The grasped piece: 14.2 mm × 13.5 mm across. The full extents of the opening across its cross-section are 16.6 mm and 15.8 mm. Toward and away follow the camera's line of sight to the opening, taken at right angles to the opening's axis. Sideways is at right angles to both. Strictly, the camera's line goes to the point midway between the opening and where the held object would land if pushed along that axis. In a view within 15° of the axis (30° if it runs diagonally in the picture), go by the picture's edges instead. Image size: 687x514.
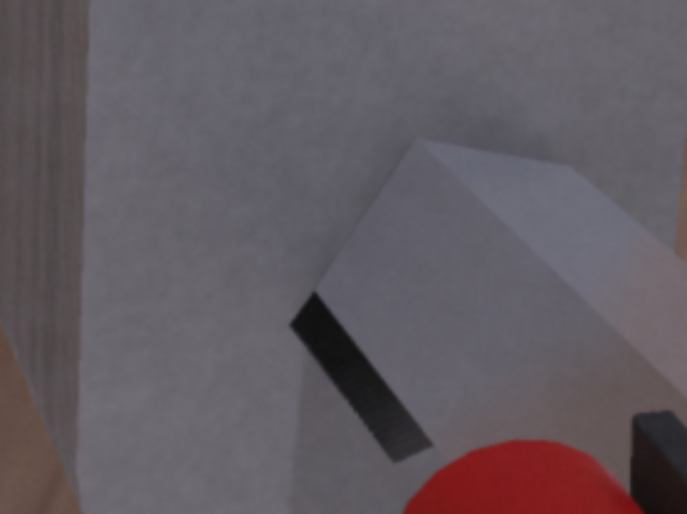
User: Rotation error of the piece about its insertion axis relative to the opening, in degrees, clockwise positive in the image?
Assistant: -3
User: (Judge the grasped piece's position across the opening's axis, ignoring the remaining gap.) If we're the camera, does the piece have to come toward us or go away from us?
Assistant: away from us
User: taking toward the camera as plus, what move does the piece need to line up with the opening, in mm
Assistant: -1.9 mm
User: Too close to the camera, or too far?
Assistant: Too close.
